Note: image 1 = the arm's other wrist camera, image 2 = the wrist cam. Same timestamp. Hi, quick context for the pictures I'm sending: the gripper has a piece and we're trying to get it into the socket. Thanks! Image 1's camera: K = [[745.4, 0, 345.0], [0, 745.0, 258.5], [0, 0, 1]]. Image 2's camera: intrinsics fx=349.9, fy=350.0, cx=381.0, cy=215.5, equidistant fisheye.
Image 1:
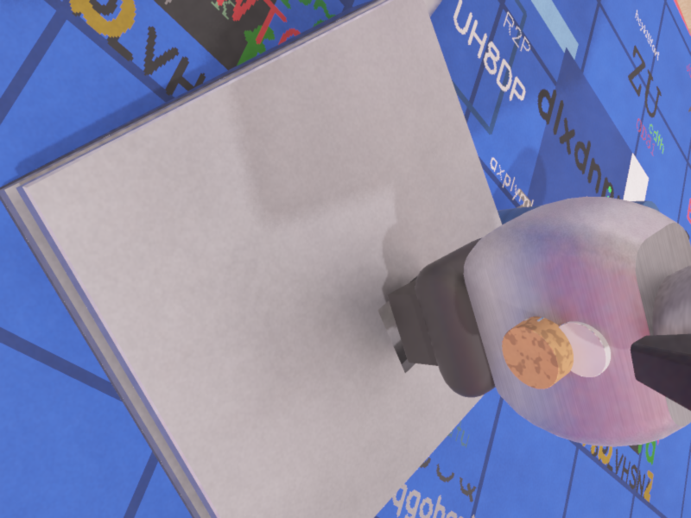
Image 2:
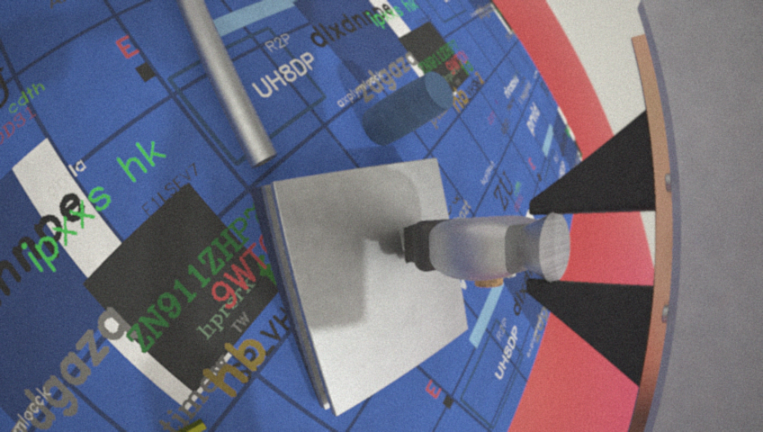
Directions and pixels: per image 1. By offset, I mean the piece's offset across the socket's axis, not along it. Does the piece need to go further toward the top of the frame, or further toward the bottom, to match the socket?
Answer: Further toward the bottom
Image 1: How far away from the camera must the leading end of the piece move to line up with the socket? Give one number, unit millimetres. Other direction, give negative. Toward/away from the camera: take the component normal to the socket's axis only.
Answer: 1
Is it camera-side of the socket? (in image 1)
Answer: Yes.
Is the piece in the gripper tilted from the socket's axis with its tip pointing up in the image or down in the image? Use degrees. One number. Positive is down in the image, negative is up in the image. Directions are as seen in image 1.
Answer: 2.1
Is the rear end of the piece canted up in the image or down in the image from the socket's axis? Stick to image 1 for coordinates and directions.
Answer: up
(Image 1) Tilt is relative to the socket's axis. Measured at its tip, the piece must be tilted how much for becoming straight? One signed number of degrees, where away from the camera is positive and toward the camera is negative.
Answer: -4.4°
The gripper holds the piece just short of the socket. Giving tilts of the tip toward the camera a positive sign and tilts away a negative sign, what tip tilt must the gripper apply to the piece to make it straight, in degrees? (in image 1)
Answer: +4.4°
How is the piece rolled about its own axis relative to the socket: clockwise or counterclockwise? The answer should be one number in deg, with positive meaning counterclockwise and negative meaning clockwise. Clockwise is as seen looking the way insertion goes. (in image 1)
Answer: -9.9
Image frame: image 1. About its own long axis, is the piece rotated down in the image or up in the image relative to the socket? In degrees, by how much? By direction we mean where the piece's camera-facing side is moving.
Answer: up, 9.9°
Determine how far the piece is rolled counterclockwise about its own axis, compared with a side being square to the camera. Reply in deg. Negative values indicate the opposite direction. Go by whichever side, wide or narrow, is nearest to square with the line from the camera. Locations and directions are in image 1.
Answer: 25.0
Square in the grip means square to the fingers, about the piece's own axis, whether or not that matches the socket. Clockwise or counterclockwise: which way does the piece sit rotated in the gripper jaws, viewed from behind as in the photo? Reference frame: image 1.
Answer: Counterclockwise
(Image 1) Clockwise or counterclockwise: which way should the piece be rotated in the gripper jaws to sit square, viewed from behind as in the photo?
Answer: Clockwise
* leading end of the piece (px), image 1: [421, 314]
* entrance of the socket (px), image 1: [414, 320]
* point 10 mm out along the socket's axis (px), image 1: [449, 324]
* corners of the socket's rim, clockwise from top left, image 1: [377, 310], [424, 269], [448, 330], [405, 373]
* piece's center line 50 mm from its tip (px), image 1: [629, 322]
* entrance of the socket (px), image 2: [414, 242]
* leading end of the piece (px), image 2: [416, 243]
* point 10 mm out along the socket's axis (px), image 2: [430, 241]
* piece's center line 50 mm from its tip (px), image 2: [507, 246]
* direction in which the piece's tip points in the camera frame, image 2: [-0.60, 0.03, 0.80]
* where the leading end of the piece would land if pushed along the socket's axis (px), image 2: [411, 243]
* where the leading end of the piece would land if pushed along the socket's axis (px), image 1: [411, 313]
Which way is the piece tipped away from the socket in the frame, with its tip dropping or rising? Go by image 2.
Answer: rising
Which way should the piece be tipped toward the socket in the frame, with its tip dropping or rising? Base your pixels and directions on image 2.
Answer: dropping
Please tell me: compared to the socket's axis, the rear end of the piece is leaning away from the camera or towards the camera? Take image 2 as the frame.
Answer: towards
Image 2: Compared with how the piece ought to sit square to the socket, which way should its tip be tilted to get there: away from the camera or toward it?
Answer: Toward it
